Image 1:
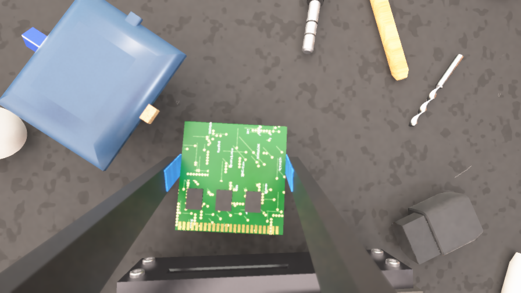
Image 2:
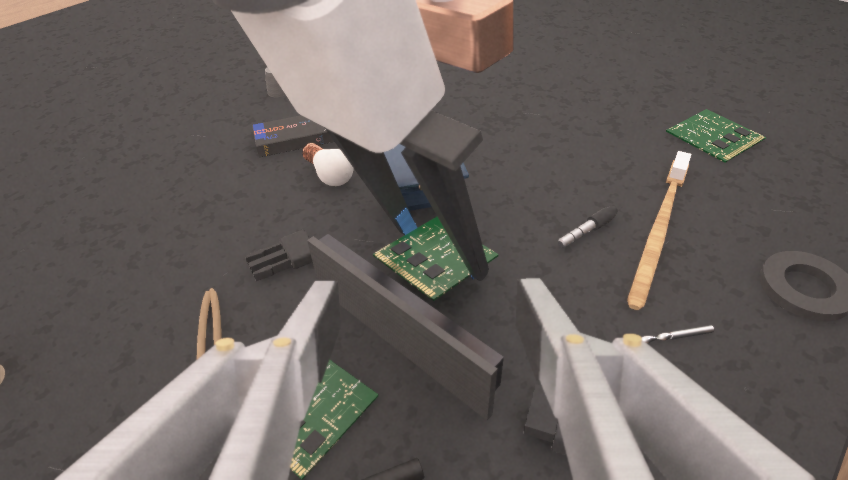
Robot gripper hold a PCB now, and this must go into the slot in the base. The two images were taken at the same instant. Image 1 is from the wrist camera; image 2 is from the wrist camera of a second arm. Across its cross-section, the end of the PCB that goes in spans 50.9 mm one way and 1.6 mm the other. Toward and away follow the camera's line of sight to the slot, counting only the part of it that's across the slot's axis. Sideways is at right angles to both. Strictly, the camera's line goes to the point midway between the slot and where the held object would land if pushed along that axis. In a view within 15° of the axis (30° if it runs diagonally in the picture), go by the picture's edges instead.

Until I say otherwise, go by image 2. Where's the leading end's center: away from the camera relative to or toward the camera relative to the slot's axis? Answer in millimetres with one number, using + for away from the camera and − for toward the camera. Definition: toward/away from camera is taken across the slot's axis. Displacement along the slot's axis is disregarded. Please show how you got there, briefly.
Image 2: leading end at [401, 276], slot at [383, 281]
Image 1: leading end at [229, 232], slot at [229, 268]
Let g be the gap along the axis, d the offset away from image 2's camera, and s the offset downward in image 2
s ≈ 3.9 mm
In image 2 it looks 9.8 mm out along the axis: 0.91 g - 0.42 d = 9.8
In image 1 it looks 15.5 mm out along the axis: 0.92 g + 0.34 d + 0.2 s = 15.5
Solving: g = 13.7 mm, d = 6.3 mm
Final answer: 6.3
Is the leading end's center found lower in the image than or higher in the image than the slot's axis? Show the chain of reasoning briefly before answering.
Leading end at [401, 276], slot at [383, 281]
Gap along the axis ≈ 13.7 mm
Pushed straight in, it lands at [384, 290]
Its miss has a component of 7.3 px down in the image
Scale that way ≈ 1.86 px/mm
Offset = 7.3 / 1.86 = 3.9 mm
Final answer: Lower
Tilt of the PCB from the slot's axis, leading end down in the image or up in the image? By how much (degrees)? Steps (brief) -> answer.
Leading end at [401, 276]
30 mm back along its center line: [440, 252]
If it were straight, that would be at [437, 247]
The difference has a component of 5.1 px down in the image
At about 1.71 px/mm, that's 5.1 / 1.71 = 3.0 mm
Its rear end leans asin(3.0 / 30) = 6° that way, so its leading end points up in the image
Final answer: Up, 6°
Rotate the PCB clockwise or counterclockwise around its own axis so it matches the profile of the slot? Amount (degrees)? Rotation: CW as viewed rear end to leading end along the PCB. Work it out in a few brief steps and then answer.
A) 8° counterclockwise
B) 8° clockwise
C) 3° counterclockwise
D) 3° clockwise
Across its leading end, its midline runs from [373, 255] to [432, 299]
Matched to the slot, that would run from [373, 254] to [432, 301]
So it's rolled about 3° clockwise
Final answer: C
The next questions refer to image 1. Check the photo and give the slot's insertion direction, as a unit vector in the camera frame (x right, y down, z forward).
[0.01, 1.00, -0.04]
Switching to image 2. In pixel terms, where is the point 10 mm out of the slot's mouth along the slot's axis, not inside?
[396, 271]
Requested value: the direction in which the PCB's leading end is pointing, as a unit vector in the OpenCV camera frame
[-0.73, 0.44, -0.53]
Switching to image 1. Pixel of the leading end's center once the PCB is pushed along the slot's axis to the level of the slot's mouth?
[229, 261]
